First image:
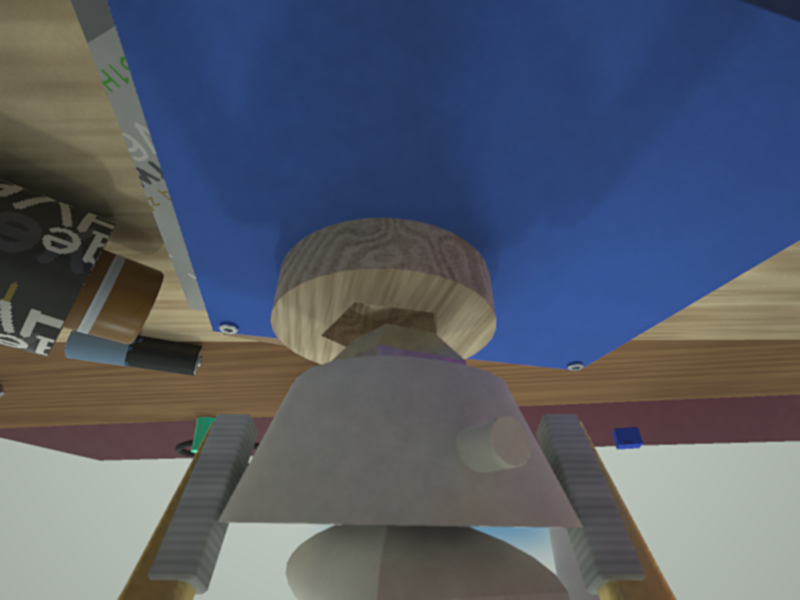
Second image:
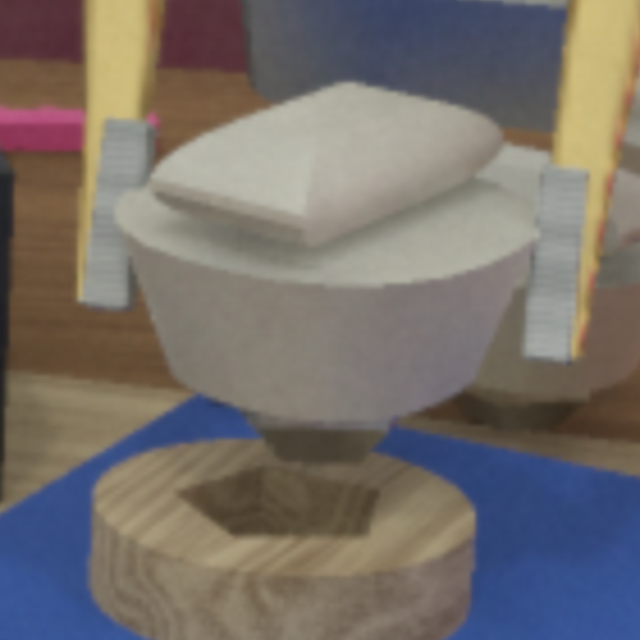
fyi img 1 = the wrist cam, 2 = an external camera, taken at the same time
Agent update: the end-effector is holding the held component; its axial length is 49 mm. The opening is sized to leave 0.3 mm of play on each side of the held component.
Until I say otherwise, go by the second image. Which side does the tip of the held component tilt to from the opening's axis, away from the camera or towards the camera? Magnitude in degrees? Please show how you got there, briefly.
If it were straight, the held component would be seen about 71° from end-on
It's seen about 68° from end-on
Its rear end leans 71 - 68 = 3° towards the camera, so its tip points away from the camera
Final answer: away, 3°
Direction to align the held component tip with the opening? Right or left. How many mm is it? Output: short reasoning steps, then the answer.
Tip at [318, 443], opening at [283, 503]
Gap along the axis ≈ 6.2 mm
Pushed straight in, it lands at [316, 485]
Its miss has a component of 31.6 px right
Scale that way ≈ 7.2 px/mm
Offset = 31.6 / 7.2 = 4.4 mm
Final answer: left, 4.4 mm
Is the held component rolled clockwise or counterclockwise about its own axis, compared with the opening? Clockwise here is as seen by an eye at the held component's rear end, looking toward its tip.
clockwise
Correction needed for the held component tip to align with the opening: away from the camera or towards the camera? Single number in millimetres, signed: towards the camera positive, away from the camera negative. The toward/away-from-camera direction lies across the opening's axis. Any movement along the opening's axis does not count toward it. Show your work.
The second image: tip at [318, 443], opening at [283, 503]
The first image: tip at [396, 341], opening at [384, 333]
Let g be the gap along the axis, d the offset away from the second image's camera, and s the offset to the right in the second image
s ≈ 4.4 mm
In the second image it looks 8.6 mm out along the axis: 0.94 g + 0.35 d = 8.6
In the first image it looks 1.7 mm out along the axis: 0.89 g - 0.44 d - 0.09 s = 1.7
Solving: g = 6.2 mm, d = 7.8 mm
Final answer: +7.8
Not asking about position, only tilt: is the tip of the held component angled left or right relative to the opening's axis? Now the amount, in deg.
right, 1°
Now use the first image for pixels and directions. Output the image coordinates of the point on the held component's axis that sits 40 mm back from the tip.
[393, 571]
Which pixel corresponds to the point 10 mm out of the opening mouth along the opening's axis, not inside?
[383, 373]
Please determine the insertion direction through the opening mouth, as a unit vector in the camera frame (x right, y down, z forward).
[0.00, -0.84, 0.55]
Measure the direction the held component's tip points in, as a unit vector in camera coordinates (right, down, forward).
[0.01, -0.86, 0.51]
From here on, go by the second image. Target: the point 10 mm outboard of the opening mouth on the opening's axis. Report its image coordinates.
[287, 434]
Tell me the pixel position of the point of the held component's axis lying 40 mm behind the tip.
[330, 169]
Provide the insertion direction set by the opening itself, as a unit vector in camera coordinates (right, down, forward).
[-0.05, 0.98, 0.19]
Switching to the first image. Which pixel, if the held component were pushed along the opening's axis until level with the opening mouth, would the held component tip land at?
[396, 316]
